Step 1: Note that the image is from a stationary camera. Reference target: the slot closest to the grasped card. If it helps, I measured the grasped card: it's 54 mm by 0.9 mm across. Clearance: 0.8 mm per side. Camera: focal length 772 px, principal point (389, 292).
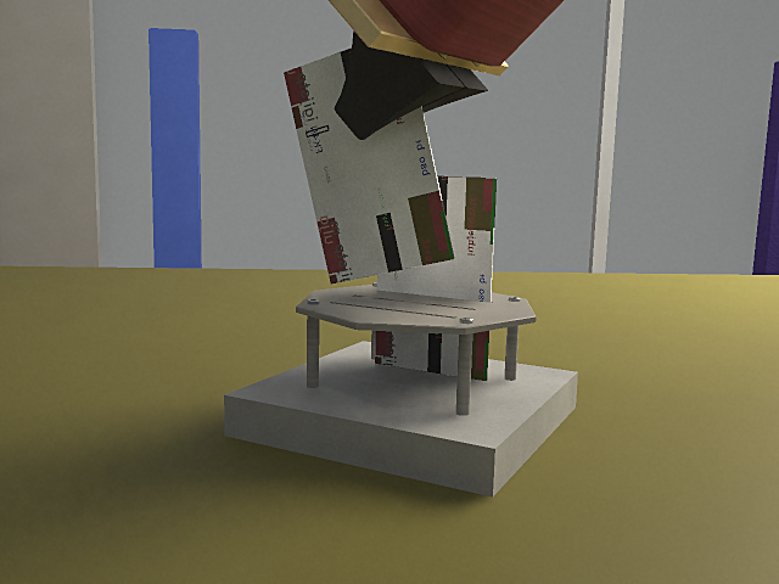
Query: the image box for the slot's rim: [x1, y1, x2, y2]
[327, 301, 457, 318]
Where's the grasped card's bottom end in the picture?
(390, 272)
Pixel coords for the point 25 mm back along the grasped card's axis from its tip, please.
(376, 208)
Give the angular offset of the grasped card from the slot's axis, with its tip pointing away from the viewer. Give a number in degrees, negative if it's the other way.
-6
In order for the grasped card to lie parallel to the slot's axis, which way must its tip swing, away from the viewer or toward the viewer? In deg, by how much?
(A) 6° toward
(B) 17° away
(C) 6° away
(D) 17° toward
C
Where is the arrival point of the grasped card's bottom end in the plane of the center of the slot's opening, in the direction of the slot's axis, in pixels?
(389, 309)
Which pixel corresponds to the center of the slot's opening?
(389, 309)
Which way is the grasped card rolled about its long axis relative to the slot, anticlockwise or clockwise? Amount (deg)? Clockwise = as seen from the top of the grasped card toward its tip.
2° anticlockwise
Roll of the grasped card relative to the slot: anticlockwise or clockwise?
Anticlockwise
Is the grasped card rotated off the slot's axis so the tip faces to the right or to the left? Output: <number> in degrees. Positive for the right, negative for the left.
14
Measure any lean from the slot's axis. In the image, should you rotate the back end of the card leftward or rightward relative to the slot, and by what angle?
Rightward, 14°
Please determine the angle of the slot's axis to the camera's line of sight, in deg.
79
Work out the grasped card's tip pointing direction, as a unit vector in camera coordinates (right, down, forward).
[0.21, 0.98, 0.06]
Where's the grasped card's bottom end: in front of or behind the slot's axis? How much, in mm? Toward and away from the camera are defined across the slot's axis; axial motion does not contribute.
Unclear from this view: probably between 9.0 mm in front and 2.0 mm behind. A closer look or another angle would help.
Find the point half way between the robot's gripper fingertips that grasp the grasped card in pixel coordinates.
(351, 125)
